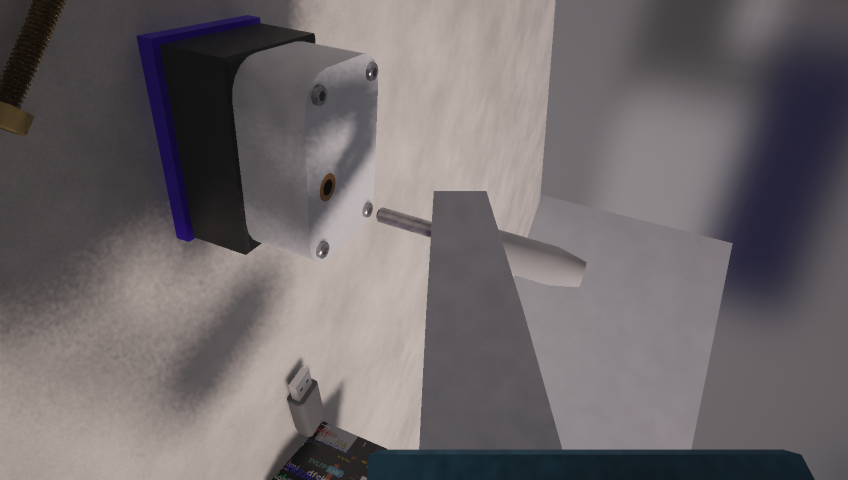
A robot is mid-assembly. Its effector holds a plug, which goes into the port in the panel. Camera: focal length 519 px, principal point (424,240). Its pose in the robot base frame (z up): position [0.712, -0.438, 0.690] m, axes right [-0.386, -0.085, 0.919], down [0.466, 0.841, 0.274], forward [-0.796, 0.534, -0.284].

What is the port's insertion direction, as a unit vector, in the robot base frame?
[0.00, 0.00, -1.00]
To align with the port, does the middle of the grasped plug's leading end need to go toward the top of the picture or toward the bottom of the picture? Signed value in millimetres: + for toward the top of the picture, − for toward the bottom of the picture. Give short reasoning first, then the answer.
Tip at (378,213), port at (327,187)
Gap along the axis ≈ 17.5 mm
Pushed straight in, it lands at (320,197)
Its miss has a component of 11.3 px toward the bottom of the picture
Scale that way ≈ 3.67 px/mm
Offset = 11.3 / 3.67 = 3.1 mm
So: 3.1
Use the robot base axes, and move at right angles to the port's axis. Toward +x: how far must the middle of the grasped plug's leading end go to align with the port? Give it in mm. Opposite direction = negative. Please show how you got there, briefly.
Move toward the bottom of the picture ≈ -3.1 mm, along [0.53, 0.85, 0.00]
Move further from the camera ≈ 2.5 mm, along [-0.85, 0.53, 0.00]
x: -3.1 × 0.53 + 2.5 × -0.85 = -3.8 mm
So: -3.8
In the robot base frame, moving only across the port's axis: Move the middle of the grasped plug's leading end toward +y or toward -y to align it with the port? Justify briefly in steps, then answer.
Move toward the bottom of the picture ≈ -3.1 mm, along [0.53, 0.85, 0.00]
Move further from the camera ≈ 2.5 mm, along [-0.85, 0.53, 0.00]
y: -3.1 × 0.85 + 2.5 × 0.53 = -1.3 mm
So: -y
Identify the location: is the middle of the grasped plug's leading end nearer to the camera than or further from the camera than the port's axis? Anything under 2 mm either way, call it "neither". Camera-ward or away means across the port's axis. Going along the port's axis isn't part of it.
Nearer
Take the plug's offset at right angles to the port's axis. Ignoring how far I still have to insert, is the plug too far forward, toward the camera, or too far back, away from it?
It's too far forward.
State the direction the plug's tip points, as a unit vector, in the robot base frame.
[0.04, -0.03, -1.00]
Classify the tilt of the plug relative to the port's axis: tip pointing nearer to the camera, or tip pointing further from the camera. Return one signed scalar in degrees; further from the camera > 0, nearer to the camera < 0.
-3
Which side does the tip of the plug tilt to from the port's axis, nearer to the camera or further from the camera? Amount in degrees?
Nearer, 3°
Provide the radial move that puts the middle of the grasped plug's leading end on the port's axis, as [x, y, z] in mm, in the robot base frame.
[-3.8, -1.3, 0.0]
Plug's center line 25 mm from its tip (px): (469,241)
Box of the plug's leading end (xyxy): [376, 208, 380, 219]
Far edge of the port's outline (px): (331,188)
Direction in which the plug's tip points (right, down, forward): [-0.93, -0.28, 0.23]
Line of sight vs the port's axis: 62°
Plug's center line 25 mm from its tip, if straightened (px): (468,240)
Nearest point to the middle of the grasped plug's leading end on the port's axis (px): (385,203)
